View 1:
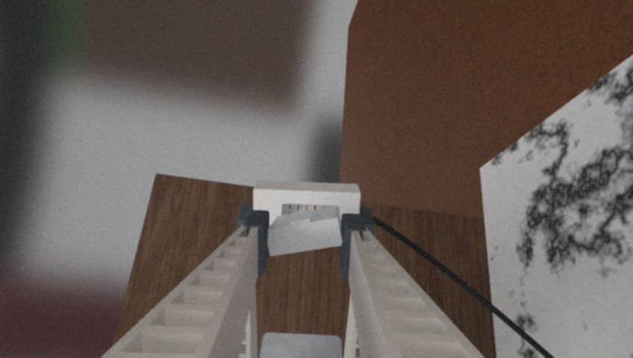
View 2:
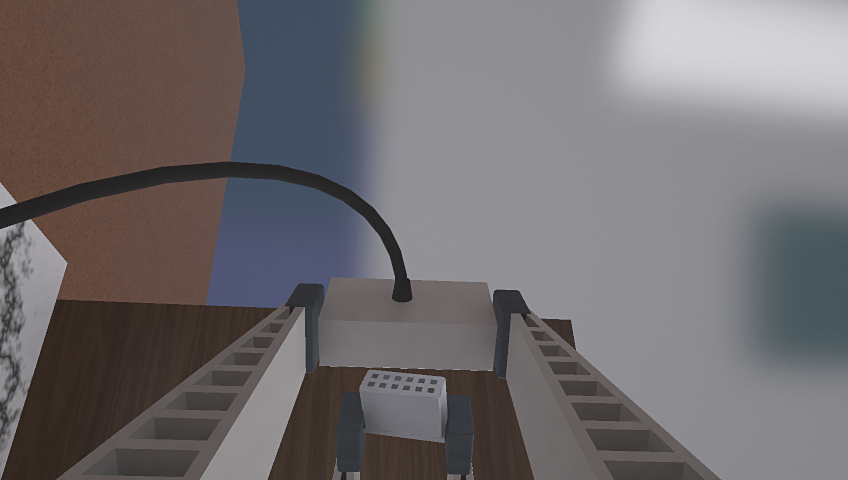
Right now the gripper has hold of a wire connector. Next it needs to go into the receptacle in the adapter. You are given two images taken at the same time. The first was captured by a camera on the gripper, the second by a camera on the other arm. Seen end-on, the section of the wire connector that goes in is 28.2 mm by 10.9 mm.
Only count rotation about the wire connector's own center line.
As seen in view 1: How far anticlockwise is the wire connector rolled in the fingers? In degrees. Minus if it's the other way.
14

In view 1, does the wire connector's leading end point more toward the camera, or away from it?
Away
